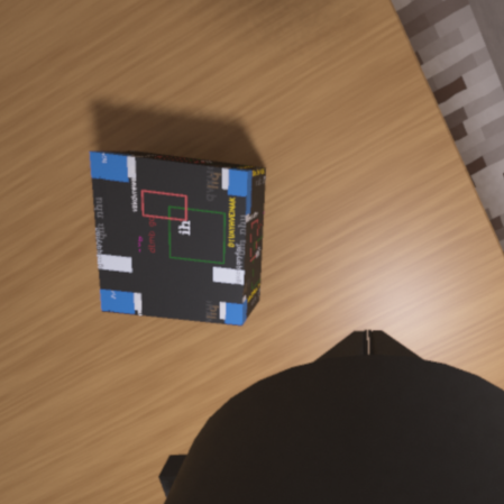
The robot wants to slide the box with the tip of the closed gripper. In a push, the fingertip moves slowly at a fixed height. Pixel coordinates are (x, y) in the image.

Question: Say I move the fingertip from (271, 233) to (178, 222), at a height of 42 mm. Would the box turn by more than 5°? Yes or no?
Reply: Yes
